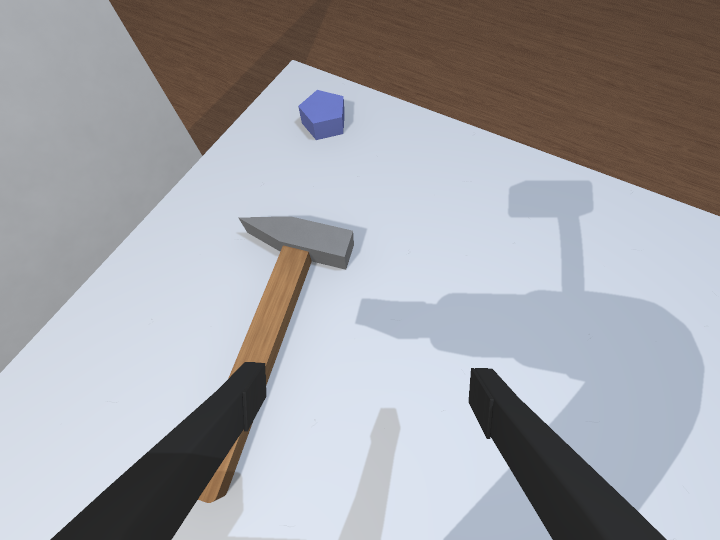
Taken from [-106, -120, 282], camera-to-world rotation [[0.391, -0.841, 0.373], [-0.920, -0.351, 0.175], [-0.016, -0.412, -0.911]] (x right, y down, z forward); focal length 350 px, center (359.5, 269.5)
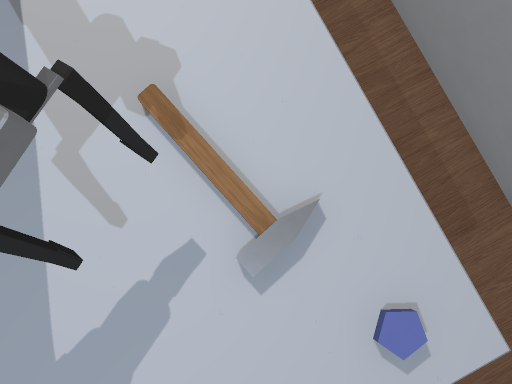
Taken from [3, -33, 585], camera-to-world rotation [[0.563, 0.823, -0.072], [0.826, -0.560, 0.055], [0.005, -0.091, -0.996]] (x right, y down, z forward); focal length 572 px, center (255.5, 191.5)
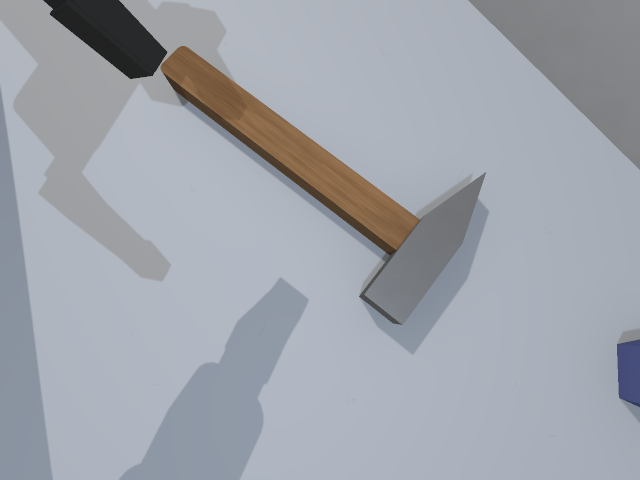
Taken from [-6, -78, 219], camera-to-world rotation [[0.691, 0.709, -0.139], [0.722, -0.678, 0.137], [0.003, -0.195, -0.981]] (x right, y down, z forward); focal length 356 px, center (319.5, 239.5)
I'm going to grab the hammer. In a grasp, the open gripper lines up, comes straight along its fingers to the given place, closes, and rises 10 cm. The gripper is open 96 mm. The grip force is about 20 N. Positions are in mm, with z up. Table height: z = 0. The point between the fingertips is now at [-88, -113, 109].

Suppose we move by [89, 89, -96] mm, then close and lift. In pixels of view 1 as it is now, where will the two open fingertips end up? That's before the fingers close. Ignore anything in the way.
[255, 253] and [366, 255]

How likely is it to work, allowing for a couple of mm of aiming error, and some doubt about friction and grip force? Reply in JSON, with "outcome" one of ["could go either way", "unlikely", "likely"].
{"outcome": "likely"}
